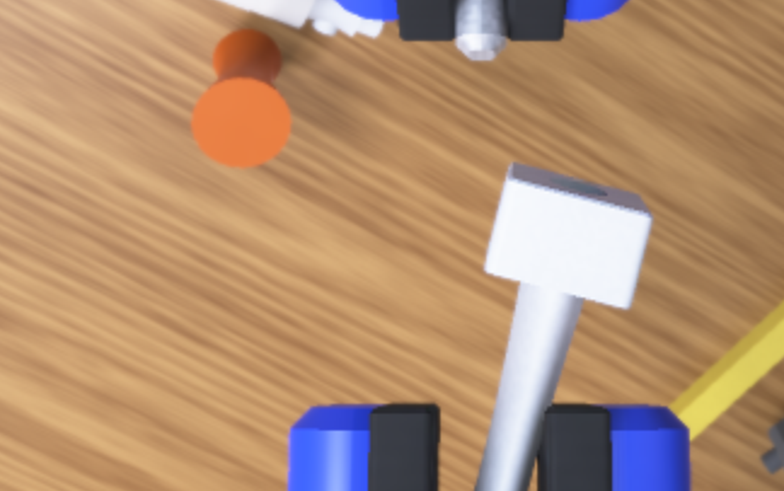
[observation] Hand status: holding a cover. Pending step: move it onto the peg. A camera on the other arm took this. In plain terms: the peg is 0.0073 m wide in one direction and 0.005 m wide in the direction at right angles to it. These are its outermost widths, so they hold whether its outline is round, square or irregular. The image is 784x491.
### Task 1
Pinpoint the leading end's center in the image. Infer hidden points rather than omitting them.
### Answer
(578, 186)
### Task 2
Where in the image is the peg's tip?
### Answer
(481, 55)
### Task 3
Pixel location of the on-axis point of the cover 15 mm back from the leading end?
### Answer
(539, 338)
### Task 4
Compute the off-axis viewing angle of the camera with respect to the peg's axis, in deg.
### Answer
77
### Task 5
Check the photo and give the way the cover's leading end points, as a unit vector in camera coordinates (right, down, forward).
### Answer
[0.25, -0.97, 0.01]
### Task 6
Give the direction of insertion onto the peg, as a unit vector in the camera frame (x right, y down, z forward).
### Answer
[0.00, -0.96, 0.27]
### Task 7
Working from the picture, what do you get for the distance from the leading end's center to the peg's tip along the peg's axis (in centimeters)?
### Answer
1.3
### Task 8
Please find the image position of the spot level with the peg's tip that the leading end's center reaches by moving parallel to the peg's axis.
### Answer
(576, 56)
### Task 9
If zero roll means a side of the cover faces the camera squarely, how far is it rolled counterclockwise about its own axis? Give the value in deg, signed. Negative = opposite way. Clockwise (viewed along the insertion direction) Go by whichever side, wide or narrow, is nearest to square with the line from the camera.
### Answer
-4
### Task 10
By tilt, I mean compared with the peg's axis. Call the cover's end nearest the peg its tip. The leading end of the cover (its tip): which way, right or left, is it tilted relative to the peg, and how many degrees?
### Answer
Right, 15°
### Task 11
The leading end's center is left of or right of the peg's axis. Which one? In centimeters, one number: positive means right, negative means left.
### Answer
0.9
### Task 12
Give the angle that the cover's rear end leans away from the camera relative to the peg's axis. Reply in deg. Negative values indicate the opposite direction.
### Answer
15
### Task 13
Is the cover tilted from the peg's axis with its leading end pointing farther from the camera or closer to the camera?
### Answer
Closer
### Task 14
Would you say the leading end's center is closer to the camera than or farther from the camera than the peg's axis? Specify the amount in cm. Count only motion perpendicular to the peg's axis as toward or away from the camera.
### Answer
0.1 cm farther
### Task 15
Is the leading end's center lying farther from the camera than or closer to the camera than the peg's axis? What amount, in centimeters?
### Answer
0.1 cm farther
